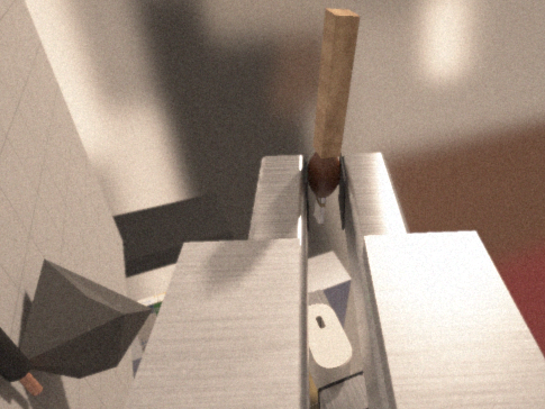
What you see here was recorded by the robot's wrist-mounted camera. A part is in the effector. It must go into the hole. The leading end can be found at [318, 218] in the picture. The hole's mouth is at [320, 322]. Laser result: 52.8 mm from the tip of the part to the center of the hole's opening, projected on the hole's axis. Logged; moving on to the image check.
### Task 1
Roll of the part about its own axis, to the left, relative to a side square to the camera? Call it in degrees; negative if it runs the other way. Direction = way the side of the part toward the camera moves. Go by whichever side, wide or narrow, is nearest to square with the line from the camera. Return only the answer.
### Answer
-23
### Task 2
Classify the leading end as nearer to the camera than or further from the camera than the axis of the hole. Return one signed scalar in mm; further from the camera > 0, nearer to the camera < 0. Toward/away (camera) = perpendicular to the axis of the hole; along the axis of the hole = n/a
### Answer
2.4
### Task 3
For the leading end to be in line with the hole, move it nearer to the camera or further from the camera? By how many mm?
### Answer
Nearer, 2.4 mm
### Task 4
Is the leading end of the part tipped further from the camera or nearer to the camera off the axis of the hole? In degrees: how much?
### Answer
Further, 3°
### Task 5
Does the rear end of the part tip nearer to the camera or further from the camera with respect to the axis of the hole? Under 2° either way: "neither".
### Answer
Nearer
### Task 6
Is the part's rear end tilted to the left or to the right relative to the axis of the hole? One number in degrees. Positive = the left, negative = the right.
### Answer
-7
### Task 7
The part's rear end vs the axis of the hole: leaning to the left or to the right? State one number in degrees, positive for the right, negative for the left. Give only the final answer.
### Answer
7
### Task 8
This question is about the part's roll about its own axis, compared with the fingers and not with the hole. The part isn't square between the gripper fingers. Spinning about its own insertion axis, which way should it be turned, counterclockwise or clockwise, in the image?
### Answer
clockwise
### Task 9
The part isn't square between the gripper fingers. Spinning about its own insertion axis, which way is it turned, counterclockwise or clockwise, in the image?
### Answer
counterclockwise
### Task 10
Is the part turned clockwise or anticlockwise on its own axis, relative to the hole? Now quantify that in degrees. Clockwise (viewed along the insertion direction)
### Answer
Clockwise, 2°
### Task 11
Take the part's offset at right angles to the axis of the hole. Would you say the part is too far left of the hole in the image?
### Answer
No
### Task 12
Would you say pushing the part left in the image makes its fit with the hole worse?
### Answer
No
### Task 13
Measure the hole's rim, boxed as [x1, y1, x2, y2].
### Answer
[315, 316, 325, 328]
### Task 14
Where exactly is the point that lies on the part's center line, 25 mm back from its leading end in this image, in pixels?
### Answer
[325, 156]
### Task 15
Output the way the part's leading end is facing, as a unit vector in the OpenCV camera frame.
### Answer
[-0.10, 0.80, 0.59]
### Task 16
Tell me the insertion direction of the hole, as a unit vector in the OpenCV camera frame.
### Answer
[0.03, 0.83, 0.56]
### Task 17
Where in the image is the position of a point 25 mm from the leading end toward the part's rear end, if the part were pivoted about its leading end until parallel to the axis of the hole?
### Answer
[315, 154]
